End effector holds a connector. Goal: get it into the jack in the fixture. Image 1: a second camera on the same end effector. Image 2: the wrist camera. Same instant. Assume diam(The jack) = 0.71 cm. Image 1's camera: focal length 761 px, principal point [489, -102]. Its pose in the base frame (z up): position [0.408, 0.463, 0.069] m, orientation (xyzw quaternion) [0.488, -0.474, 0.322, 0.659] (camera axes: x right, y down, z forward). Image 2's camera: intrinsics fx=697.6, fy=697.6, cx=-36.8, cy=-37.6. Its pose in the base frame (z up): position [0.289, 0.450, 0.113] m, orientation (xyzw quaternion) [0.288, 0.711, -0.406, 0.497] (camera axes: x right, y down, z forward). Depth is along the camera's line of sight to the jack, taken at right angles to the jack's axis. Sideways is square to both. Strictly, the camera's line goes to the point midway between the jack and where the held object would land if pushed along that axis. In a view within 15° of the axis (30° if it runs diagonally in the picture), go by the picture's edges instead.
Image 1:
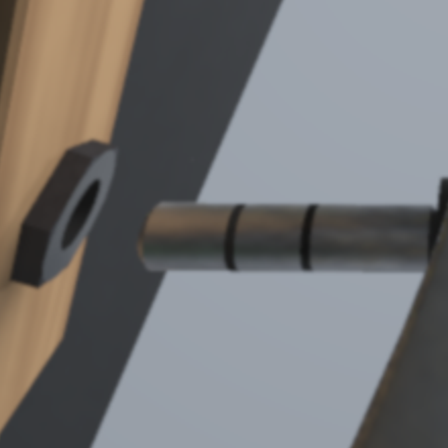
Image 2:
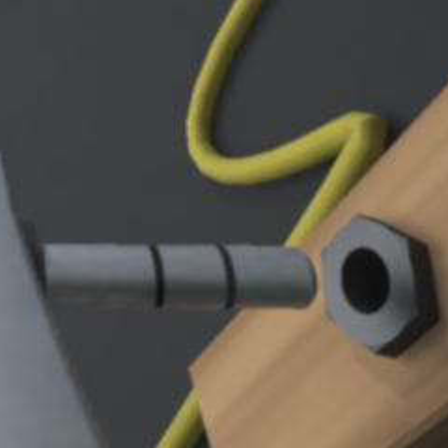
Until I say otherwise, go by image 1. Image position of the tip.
[148, 236]
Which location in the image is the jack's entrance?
[80, 213]
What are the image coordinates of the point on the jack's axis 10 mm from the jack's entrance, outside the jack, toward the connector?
[174, 242]
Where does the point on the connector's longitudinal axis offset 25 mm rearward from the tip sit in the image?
[391, 237]
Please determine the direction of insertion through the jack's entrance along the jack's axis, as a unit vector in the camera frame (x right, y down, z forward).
[-0.94, -0.34, -0.08]
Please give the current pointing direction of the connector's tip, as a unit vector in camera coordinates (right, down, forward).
[-1.00, 0.00, 0.02]
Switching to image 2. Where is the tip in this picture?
[308, 277]
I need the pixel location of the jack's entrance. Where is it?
[364, 280]
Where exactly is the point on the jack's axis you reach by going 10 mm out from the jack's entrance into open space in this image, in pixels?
[288, 260]
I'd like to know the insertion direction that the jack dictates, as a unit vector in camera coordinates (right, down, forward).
[0.94, 0.29, 0.18]
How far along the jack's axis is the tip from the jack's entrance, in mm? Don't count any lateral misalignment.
7.4 mm
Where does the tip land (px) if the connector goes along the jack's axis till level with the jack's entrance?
[364, 291]
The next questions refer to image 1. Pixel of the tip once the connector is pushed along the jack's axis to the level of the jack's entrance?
[77, 214]
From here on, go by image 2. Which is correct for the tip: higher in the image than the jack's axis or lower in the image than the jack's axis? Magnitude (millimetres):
Lower, 1.2 mm
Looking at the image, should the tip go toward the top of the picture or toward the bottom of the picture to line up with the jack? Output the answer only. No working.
Up
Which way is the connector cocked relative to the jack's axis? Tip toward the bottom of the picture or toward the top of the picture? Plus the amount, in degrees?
Up, 13°
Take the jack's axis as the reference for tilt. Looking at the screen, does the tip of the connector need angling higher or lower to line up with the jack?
Lower
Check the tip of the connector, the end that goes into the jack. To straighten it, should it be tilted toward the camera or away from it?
Away from it
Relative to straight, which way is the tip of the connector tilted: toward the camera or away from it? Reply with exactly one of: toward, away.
toward
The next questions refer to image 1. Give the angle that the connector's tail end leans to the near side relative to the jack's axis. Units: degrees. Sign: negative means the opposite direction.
+15
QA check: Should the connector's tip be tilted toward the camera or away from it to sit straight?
The tip should be tilted 15° toward the camera.
